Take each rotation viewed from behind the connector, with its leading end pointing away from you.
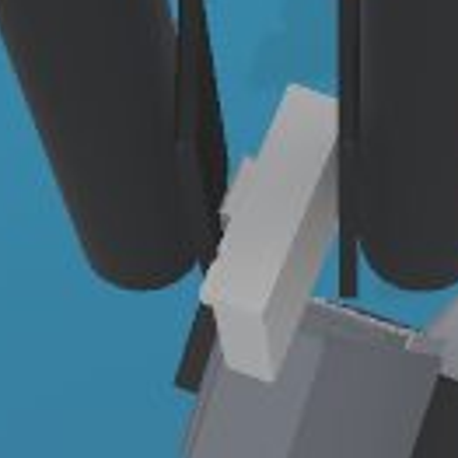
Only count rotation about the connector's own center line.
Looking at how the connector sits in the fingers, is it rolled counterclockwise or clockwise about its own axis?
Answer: Clockwise
